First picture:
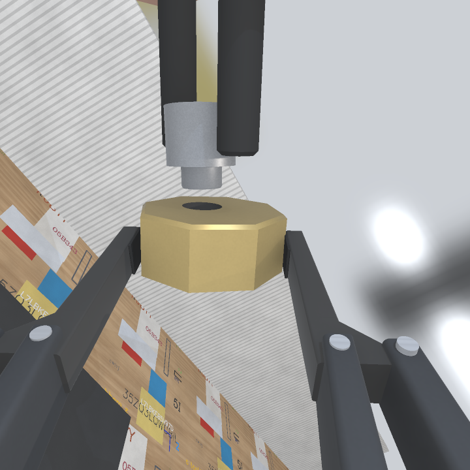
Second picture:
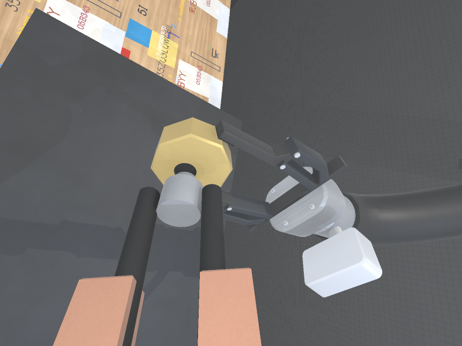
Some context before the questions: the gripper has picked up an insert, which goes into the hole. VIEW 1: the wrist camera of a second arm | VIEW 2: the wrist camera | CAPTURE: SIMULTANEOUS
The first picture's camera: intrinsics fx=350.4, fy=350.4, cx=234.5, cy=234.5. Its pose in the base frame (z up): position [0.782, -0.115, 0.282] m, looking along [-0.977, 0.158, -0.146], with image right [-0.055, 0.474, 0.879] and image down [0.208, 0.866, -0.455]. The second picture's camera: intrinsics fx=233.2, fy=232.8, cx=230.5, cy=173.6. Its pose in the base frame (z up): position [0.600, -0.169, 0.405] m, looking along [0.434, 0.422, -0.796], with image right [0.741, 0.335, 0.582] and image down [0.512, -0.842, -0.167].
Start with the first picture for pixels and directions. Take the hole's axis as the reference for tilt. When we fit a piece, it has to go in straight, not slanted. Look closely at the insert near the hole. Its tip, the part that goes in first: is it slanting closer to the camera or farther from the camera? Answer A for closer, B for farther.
A
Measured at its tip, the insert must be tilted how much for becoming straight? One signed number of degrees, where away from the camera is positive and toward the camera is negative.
+2°
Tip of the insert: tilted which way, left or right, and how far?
3° to the right
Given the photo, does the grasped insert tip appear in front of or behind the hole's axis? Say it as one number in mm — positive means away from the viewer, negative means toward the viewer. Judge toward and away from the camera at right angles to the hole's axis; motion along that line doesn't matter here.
-1
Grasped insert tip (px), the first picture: [202, 187]
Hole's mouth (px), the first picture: [202, 205]
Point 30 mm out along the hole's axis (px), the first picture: [204, 125]
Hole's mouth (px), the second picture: [185, 171]
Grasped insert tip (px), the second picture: [185, 179]
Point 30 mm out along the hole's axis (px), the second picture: [181, 204]
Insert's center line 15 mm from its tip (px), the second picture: [182, 196]
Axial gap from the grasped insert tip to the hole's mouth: 7 mm
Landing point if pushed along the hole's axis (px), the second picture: [186, 172]
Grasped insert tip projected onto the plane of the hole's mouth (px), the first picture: [201, 206]
